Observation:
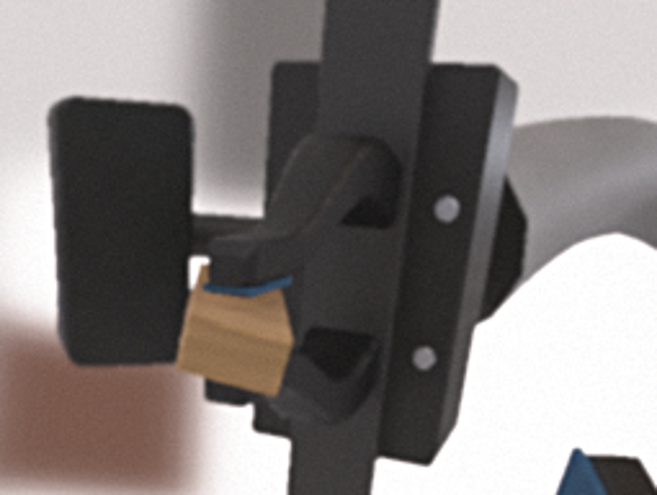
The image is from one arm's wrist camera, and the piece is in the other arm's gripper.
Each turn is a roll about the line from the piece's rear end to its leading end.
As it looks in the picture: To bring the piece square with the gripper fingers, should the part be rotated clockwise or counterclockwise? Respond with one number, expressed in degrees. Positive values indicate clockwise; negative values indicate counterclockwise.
-13
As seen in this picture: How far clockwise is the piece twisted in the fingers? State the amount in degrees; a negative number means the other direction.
13
